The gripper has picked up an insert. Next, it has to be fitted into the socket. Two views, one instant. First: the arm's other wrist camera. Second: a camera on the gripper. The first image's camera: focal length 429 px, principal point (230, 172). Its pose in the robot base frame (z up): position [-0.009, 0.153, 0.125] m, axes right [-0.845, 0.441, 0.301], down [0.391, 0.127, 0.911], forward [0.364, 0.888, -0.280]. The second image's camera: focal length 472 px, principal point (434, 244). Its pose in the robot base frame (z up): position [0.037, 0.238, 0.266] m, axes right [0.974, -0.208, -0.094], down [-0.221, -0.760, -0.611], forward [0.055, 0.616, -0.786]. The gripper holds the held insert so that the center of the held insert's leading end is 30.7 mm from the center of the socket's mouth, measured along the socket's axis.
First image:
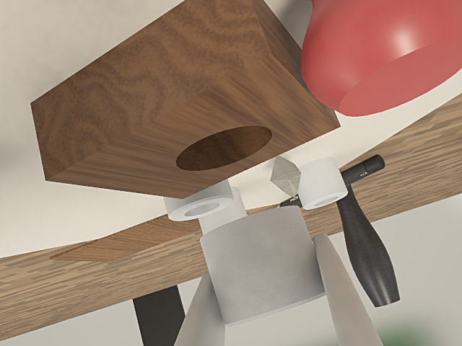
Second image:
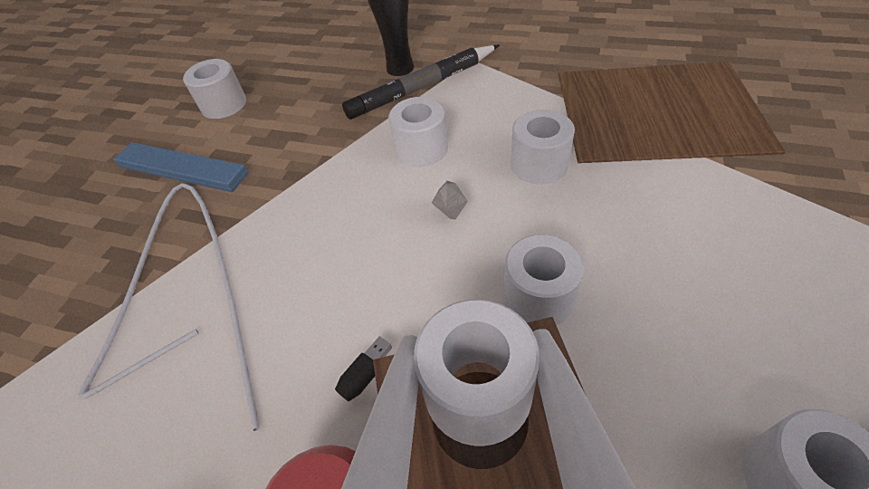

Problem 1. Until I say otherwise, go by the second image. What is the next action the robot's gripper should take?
It's lined up and straight, so slide it straight in.
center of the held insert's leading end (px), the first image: (250, 224)
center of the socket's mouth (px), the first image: (224, 150)
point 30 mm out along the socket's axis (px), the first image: (248, 223)
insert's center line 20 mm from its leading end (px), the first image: (267, 277)
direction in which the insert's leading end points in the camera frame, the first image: [-0.30, -0.91, 0.28]
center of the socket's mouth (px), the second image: (480, 417)
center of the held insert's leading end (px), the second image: (477, 389)
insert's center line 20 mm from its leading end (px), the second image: (476, 366)
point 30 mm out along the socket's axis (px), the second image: (478, 390)
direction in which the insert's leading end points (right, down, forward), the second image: [0.09, 0.61, 0.79]
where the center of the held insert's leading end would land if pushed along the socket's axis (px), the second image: (479, 417)
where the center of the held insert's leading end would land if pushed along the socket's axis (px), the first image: (225, 149)
